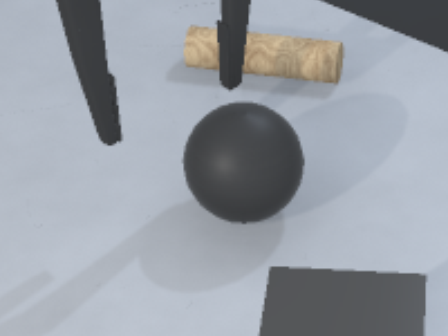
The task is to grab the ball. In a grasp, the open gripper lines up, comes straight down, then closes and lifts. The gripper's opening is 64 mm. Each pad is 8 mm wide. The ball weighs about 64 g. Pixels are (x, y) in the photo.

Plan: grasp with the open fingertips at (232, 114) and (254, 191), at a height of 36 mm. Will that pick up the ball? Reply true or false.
true
